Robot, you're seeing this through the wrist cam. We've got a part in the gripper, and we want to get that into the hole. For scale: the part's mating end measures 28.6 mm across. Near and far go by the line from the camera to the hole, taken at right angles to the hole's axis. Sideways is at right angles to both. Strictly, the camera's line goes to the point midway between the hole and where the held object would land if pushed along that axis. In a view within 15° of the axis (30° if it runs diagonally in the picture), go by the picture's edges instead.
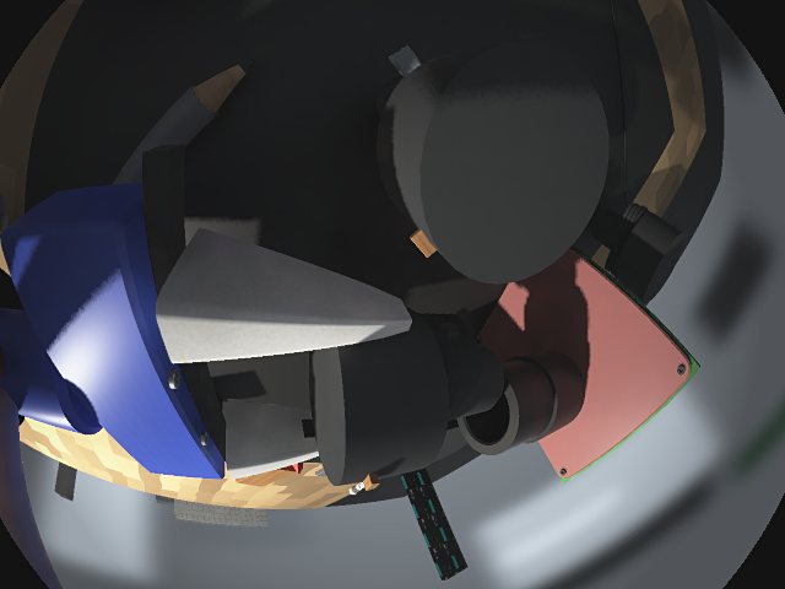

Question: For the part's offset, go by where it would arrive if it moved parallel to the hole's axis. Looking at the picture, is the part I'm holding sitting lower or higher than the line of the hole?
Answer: higher
